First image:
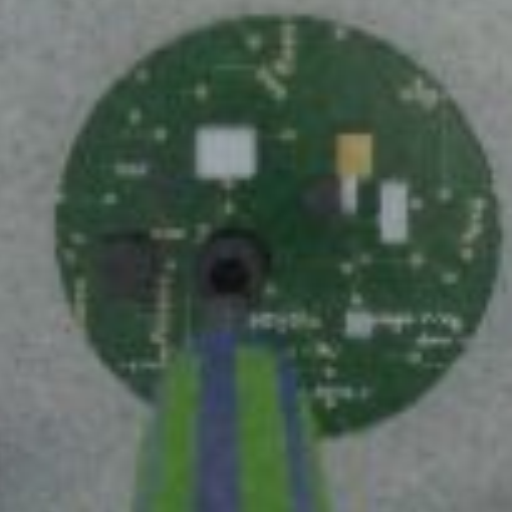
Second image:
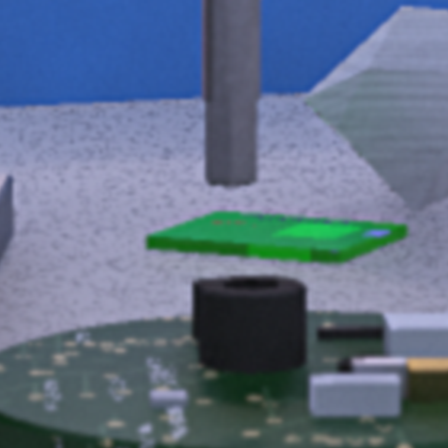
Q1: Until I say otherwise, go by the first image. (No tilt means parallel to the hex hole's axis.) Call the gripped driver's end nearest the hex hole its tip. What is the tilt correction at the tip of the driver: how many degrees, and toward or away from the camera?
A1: 2° toward the camera

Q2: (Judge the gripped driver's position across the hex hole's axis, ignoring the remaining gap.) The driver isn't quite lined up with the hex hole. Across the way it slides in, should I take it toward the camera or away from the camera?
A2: toward

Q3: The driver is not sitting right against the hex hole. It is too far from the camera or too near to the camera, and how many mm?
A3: Too far from the camera, by 2.2 mm.

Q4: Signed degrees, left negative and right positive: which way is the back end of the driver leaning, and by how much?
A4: +5°

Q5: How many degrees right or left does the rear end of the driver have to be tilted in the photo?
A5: 5° left.
